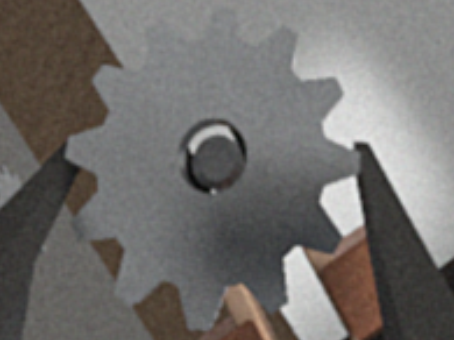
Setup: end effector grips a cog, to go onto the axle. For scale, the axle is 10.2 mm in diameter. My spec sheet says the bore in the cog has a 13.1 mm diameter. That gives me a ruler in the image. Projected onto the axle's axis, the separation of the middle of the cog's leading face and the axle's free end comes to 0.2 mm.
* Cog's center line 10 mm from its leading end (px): [213, 156]
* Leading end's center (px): [217, 160]
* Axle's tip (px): [216, 160]
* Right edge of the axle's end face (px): [234, 160]
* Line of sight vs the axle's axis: 6 degrees
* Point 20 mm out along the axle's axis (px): [209, 152]
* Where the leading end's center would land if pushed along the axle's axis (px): [217, 160]
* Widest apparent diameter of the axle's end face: 40 px
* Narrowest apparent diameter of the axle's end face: 36 px
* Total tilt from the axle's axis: 0 degrees
